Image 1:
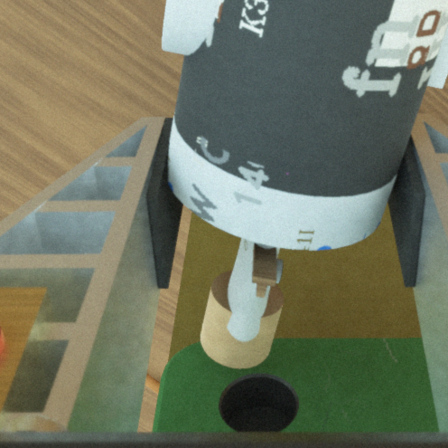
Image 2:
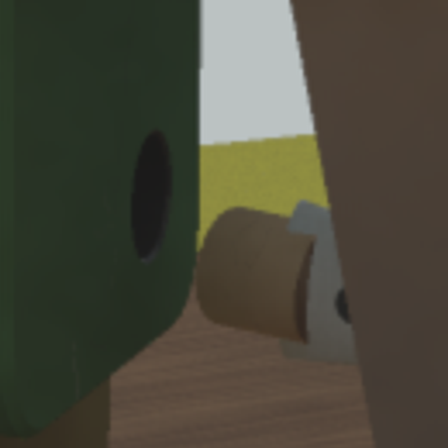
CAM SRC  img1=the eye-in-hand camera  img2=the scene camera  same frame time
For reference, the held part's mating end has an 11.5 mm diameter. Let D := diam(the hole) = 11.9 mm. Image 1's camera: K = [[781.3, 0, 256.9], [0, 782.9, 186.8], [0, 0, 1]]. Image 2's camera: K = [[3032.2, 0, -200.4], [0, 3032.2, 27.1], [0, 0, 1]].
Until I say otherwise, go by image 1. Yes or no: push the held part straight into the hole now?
No. Swing the held part's rear end 13° left and 2° closer to the camera, pivoting on its leading end. Shift the held part 3 mm right and 7 mm closer to the camera. Then guide it straight in.
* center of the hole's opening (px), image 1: [258, 403]
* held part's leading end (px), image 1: [234, 344]
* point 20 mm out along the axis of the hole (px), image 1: [255, 308]
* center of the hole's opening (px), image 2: [151, 196]
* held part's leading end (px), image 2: [224, 264]
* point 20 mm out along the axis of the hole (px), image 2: [359, 213]
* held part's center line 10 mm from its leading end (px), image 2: [317, 284]
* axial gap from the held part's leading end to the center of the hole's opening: 6 mm
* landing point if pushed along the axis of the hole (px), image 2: [163, 258]
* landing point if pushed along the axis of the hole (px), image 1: [236, 370]
